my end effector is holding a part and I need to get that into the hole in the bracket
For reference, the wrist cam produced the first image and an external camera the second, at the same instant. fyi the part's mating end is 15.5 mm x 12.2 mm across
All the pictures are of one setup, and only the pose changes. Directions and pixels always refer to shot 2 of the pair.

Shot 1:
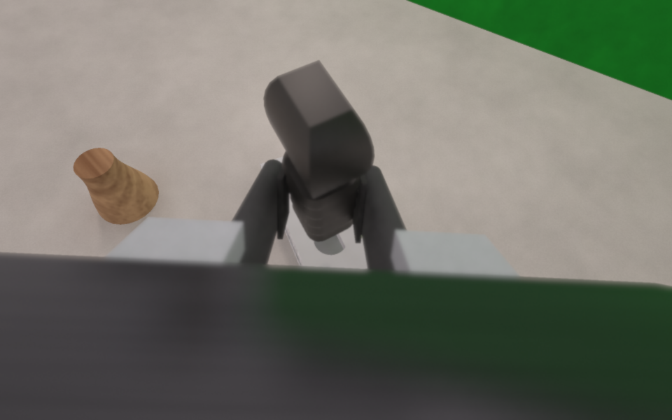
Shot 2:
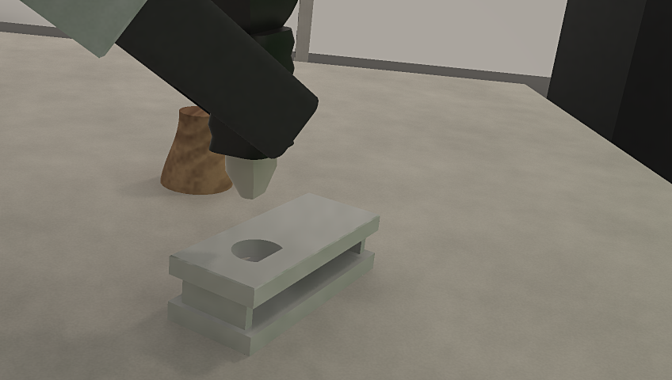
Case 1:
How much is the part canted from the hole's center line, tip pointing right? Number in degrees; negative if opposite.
4.6
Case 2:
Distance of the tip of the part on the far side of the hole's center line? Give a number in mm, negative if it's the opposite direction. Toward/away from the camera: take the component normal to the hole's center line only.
1.9
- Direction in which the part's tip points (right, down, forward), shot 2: [-0.03, 0.93, 0.37]

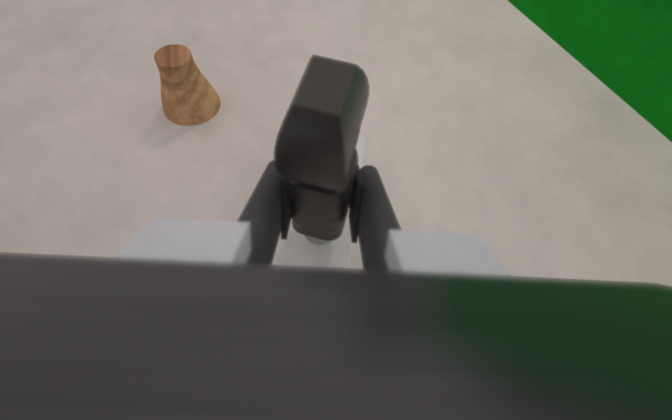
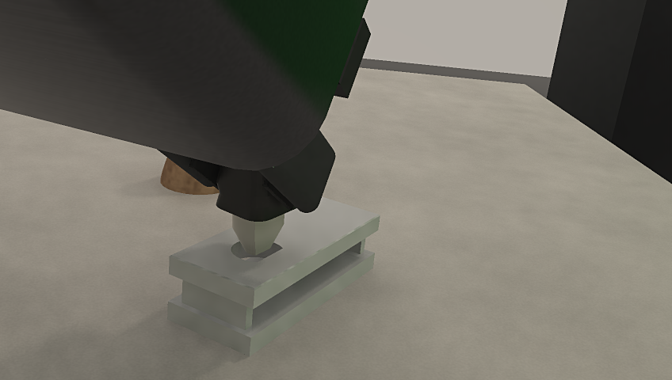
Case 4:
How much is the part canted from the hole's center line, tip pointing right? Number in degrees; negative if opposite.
2.0
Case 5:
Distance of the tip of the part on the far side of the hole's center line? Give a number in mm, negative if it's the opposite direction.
-0.1
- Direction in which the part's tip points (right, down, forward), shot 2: [-0.08, 0.92, 0.38]

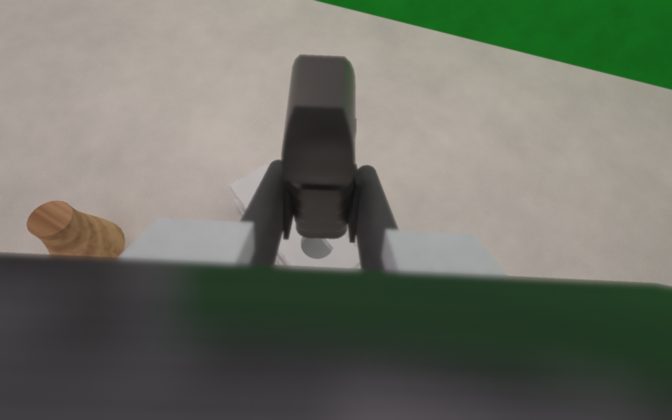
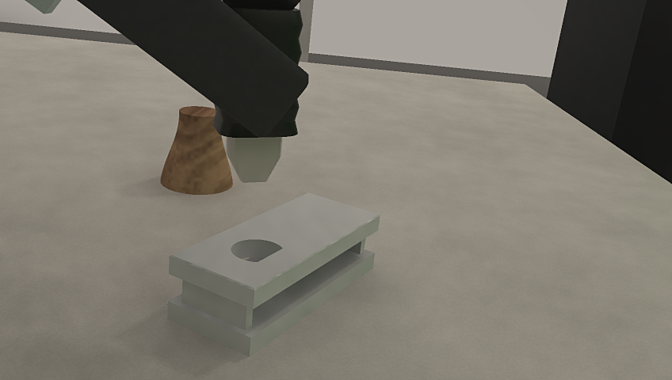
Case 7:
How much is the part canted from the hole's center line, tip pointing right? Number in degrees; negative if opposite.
2.4
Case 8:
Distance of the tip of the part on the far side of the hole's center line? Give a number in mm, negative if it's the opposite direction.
-2.8
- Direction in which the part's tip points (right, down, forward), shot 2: [-0.06, 0.95, 0.32]

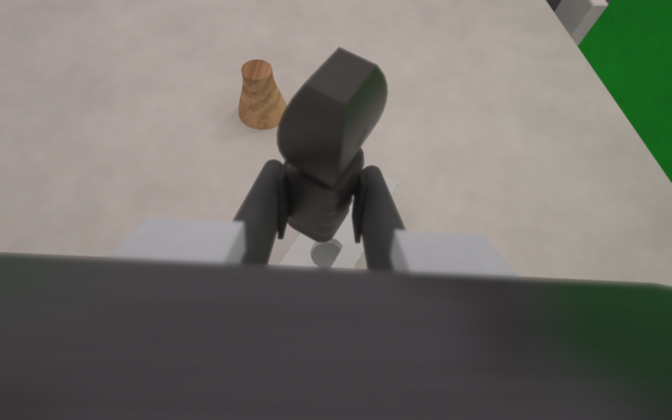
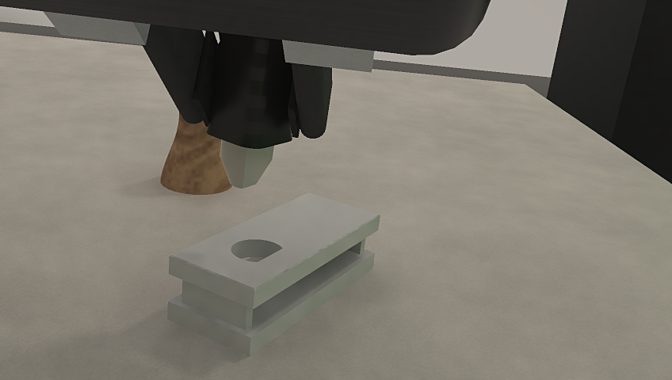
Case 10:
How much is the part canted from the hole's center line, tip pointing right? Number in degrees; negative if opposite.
-3.4
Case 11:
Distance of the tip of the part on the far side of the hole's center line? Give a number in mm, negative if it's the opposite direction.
2.6
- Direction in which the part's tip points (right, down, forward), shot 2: [-0.17, 0.93, 0.34]

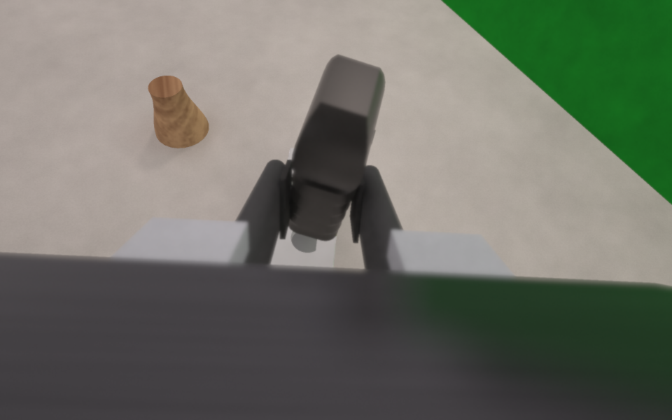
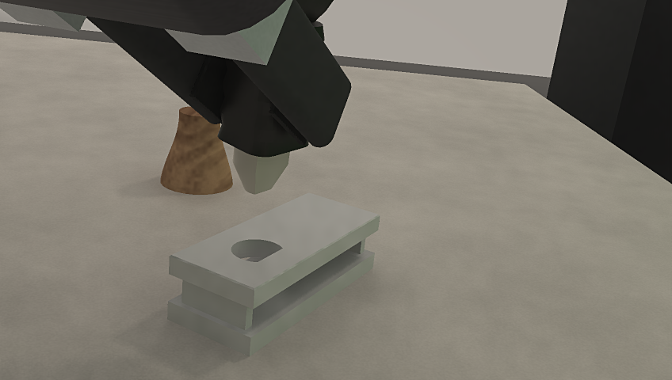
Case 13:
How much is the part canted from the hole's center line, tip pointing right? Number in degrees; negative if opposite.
-2.4
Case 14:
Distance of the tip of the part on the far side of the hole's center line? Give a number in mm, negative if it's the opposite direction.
-6.0
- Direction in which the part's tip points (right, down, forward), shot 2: [-0.16, 0.90, 0.42]
